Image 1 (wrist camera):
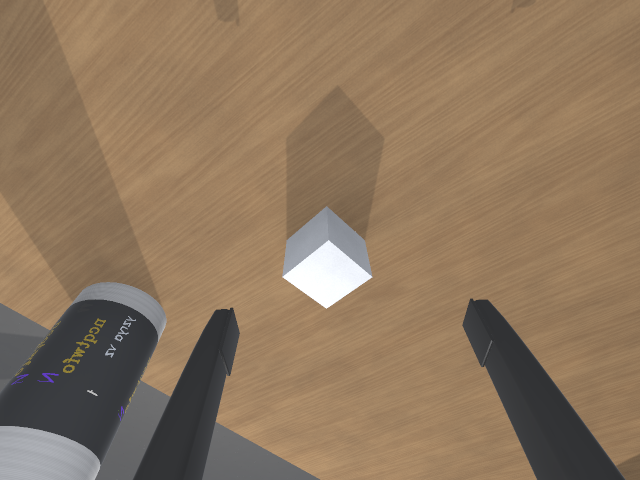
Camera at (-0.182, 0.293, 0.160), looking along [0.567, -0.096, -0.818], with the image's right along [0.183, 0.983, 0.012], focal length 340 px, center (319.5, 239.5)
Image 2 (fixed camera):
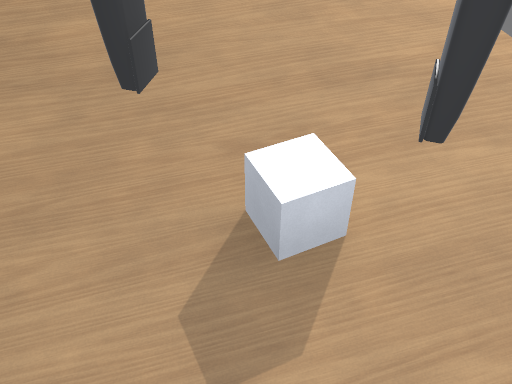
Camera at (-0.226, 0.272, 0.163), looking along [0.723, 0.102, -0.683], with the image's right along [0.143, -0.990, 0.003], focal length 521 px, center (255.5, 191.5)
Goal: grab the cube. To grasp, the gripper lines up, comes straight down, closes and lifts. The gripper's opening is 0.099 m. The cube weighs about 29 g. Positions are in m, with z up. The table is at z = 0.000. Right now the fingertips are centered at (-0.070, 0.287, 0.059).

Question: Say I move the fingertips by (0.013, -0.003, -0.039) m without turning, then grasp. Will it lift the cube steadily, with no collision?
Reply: No.
